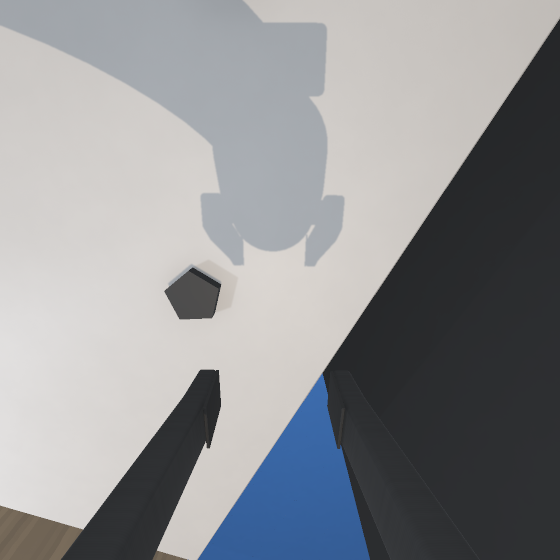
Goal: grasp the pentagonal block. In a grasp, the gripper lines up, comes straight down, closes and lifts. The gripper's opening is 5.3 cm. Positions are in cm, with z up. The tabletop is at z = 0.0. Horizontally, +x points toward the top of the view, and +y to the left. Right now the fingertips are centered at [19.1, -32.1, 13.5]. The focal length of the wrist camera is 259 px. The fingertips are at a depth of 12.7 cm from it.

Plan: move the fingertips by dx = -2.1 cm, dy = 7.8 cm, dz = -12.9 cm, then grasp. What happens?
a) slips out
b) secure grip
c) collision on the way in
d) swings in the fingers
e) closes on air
b

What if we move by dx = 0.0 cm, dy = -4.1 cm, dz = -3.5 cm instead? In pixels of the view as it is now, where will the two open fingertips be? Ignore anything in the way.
[298, 347] and [383, 348]

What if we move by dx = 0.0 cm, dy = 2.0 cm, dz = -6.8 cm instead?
[211, 323] and [283, 323]

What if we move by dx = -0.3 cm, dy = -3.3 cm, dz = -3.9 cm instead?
[285, 347] and [368, 348]

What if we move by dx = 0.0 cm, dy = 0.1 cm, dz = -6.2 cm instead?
[236, 327] and [310, 327]

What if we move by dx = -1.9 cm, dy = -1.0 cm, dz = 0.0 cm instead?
[243, 418] and [346, 418]

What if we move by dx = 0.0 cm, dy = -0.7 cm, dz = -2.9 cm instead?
[242, 353] and [331, 354]

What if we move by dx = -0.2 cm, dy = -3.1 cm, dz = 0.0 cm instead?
[283, 390] and [390, 391]

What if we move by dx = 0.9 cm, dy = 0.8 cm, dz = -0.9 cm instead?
[206, 361] and [310, 362]
